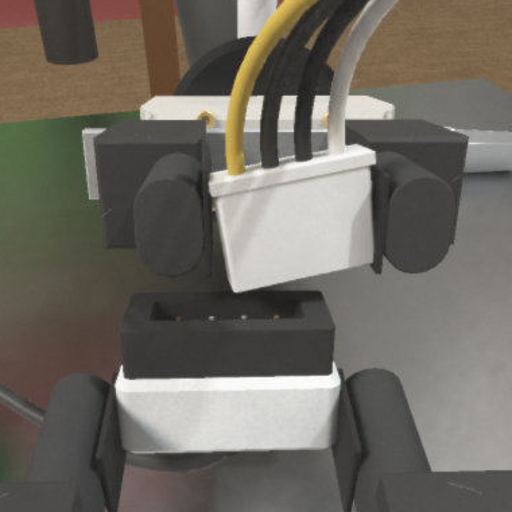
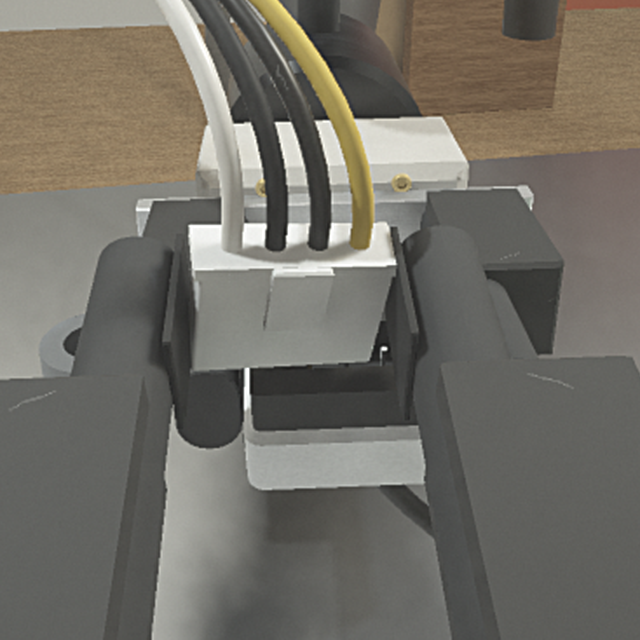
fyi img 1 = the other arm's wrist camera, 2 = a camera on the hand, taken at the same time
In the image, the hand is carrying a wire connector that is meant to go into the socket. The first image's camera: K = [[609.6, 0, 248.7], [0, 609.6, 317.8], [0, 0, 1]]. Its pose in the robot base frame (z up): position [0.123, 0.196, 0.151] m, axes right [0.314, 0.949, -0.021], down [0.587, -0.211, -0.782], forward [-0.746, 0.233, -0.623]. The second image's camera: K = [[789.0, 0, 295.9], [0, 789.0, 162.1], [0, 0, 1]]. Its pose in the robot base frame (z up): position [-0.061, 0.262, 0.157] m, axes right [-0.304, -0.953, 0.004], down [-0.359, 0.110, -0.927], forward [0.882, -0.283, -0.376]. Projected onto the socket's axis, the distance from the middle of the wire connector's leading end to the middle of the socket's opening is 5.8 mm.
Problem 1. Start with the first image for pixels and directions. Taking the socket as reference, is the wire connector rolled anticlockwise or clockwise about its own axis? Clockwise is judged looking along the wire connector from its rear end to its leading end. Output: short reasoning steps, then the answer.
Across its leading end, its midline runs from (230, 286) to (369, 255)
Matched to the socket, that would run from (229, 282) to (372, 259)
So it's rolled about 9° anticlockwise
=> Anticlockwise
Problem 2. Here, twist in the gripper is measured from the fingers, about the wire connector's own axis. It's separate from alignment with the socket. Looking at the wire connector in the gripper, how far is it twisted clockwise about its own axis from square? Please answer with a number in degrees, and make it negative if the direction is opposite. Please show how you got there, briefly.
Across its leading end, its midline runs from (230, 286) to (369, 255)
Square in the fingers, that would run from (229, 282) to (372, 259)
So it's rolled about 9° anticlockwise
=> -9
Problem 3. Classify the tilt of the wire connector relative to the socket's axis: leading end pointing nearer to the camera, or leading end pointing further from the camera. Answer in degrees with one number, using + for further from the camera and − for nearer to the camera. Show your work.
Leading end at (301, 270)
20 mm back along its center line: (287, 164)
If it were straight, that would be at (304, 161)
The difference has a component of 0.8 px nearer to the camera
At about 1.02 px/mm, that's 0.8 / 1.02 = 0.8 mm
Its rear end leans asin(0.8 / 20) = 2° that way, so its leading end points further from the camera
=> 2
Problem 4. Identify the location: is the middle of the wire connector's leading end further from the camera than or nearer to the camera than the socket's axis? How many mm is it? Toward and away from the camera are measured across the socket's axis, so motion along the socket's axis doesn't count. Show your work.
The first image: leading end at (301, 270), socket at (227, 309)
The second image: leading end at (278, 345), socket at (365, 343)
Let g be the gap along the axis, d the offset away from the first image's camera, and s the offset to the right in the first image
s ≈ 13.5 mm
In the first image it looks 7.1 mm out along the axis: 0.92 g + 0.39 d - 0.03 s = 7.1
In the second image it looks -1.2 mm out along the axis: 0.65 g - 0.76 d - 0.06 s = -1.2
Solving: g = 5.8 mm, d = 5.5 mm
=> Further, 5.5 mm
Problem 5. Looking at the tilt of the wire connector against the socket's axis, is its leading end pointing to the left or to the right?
Right
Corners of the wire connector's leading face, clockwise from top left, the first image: (227, 278), (361, 248), (377, 262), (234, 294)
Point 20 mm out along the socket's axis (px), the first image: (225, 201)
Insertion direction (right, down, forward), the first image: [0.00, 0.91, 0.40]
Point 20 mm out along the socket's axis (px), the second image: (370, 252)
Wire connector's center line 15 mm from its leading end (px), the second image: (291, 272)
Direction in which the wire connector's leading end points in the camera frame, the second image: [-0.14, 0.81, 0.57]
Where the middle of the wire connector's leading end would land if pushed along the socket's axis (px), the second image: (279, 369)
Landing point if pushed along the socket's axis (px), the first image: (299, 299)
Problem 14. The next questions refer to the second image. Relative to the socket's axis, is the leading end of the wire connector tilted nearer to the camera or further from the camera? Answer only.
Nearer
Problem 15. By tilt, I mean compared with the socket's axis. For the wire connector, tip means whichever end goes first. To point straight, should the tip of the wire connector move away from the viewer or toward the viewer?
away
